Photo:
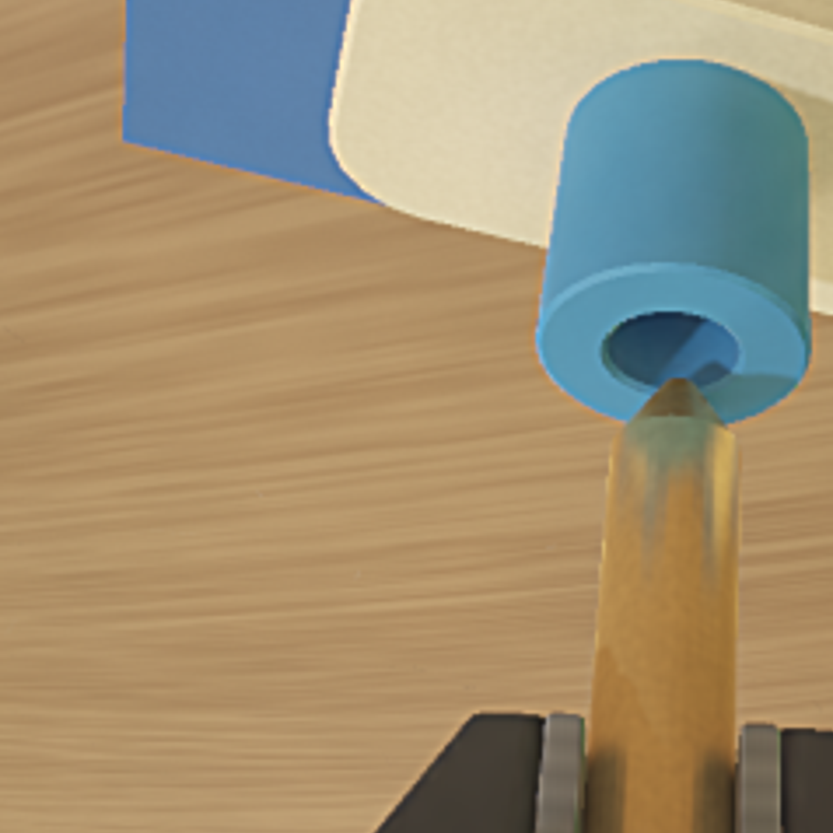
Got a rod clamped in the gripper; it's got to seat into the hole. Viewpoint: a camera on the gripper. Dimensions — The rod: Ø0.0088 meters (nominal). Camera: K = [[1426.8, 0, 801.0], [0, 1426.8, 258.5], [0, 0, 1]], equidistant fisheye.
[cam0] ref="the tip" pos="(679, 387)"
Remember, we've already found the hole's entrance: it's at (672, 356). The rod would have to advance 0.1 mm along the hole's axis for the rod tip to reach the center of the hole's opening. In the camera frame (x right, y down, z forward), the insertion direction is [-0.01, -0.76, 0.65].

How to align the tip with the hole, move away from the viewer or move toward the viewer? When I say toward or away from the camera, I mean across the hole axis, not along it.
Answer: Toward

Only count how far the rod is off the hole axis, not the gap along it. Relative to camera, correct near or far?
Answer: Near

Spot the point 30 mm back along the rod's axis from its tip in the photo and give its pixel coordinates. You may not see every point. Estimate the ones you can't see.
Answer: (659, 804)

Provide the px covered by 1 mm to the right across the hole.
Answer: 14.8

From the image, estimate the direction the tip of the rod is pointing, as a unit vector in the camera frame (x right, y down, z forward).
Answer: [-0.01, -0.76, 0.65]

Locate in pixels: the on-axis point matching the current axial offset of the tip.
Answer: (672, 357)

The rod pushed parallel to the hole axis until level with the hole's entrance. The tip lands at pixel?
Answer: (679, 386)
